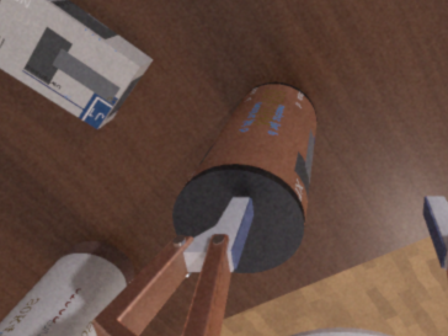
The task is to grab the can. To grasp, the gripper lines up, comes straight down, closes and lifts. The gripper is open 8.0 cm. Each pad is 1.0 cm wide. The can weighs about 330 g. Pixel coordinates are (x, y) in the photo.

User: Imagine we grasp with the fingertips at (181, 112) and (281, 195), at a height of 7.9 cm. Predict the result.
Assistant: A finger hits the can on the way in.
